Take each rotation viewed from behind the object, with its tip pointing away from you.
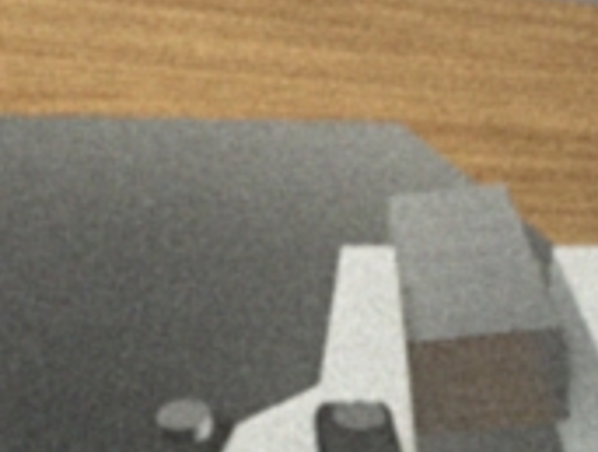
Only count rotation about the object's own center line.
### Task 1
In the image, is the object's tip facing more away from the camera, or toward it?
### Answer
Away
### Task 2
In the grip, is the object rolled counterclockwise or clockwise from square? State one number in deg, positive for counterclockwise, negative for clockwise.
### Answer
+6
